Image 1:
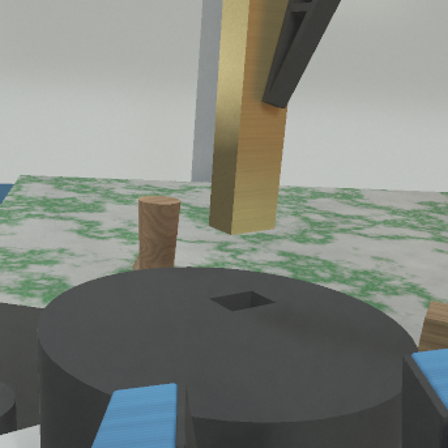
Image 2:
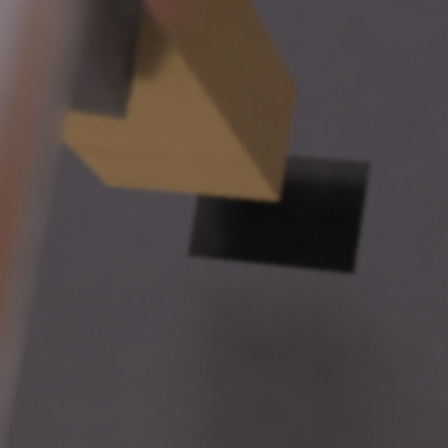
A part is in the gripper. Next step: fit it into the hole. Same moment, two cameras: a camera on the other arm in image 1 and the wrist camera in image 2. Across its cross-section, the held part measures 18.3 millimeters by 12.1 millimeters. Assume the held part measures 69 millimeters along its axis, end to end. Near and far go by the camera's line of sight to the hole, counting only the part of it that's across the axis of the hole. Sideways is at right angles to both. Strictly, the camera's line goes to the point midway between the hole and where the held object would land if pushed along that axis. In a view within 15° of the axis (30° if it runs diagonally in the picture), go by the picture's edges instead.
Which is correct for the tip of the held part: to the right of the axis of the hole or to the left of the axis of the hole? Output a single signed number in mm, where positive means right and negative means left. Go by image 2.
-3.1
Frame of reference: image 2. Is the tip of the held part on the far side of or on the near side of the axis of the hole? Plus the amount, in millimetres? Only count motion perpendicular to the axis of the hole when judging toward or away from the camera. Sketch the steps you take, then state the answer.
Image 2: bottom at (201, 137), hole at (278, 209)
Image 1: bottom at (241, 227), hole at (242, 300)
Let g be the gap along the axis, d the offset away from image 2's camera, and s the offset to the right in image 2
s ≈ -3.1 mm
In image 2 it looks 10.5 mm out along the axis: 0.32 g + 0.95 d + 0.02 s = 10.5
In image 1 it looks 24.1 mm out along the axis: 0.94 g + 0.06 d + 0.34 s = 24.1
Solving: g = 26.6 mm, d = 2.2 mm
=> 2.2 mm to the far side
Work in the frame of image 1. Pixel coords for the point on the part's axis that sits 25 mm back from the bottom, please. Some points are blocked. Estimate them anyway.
(248, 149)
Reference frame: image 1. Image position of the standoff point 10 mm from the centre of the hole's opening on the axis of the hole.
(245, 273)
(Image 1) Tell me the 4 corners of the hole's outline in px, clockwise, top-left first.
(208, 298), (251, 290), (276, 302), (232, 311)
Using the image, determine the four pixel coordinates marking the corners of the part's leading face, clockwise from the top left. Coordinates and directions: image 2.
(126, 76), (296, 87), (279, 200), (107, 185)
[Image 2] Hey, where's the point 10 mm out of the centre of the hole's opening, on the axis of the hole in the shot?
(264, 185)
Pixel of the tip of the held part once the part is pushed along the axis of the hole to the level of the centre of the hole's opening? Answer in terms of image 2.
(245, 207)
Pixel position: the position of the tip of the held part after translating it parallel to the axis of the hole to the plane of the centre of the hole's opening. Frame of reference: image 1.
(234, 302)
